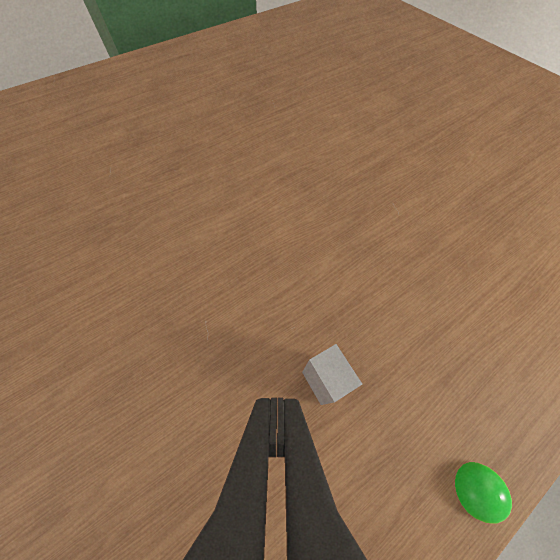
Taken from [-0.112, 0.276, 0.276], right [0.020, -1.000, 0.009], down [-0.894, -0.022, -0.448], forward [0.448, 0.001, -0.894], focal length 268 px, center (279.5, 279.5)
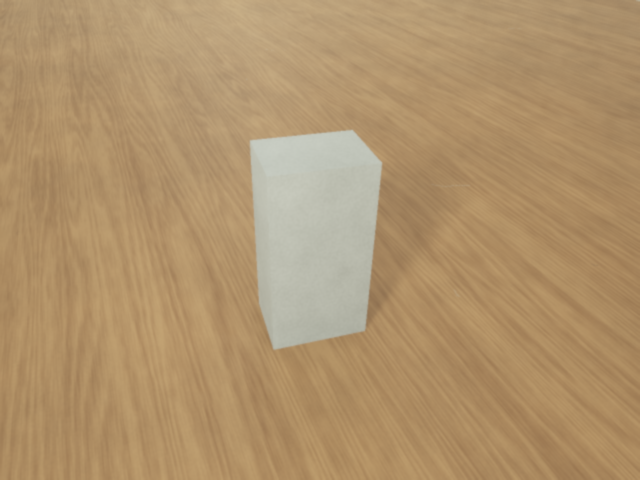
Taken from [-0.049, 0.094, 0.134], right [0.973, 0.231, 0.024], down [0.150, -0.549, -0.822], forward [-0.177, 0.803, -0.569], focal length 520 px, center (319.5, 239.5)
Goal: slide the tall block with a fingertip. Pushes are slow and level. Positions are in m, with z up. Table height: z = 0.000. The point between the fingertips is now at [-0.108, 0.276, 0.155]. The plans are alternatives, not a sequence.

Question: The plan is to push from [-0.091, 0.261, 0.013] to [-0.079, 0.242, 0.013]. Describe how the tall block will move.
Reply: It slides, and turns clockwise by about 15° (seen from above).

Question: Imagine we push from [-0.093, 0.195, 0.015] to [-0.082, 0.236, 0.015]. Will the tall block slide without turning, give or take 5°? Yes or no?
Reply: No
